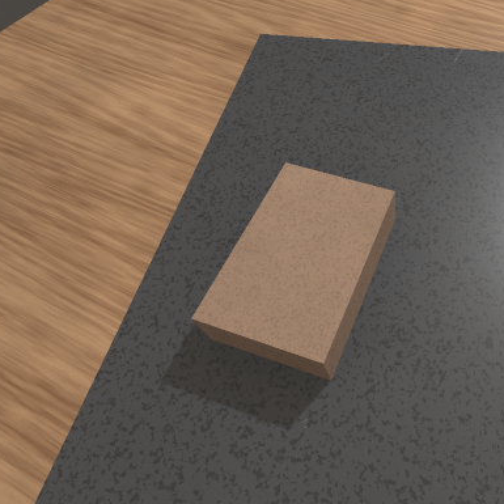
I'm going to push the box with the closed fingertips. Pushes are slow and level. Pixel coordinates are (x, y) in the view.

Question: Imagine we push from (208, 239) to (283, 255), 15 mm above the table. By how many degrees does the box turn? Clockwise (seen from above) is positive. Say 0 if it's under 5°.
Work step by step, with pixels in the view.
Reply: In the view, it goes mostly right.
The center of mass is at (306, 262).
The push's line passes through the center of mass.
Pushing right, through the center of mass, slides it with almost no turn.
Answer: 0
